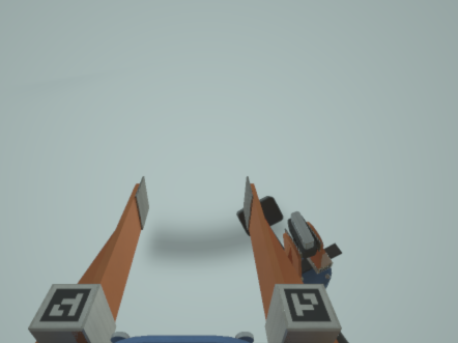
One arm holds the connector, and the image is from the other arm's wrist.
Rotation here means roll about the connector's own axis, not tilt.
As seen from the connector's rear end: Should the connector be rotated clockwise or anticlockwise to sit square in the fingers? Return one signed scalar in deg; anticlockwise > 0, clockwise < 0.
-8
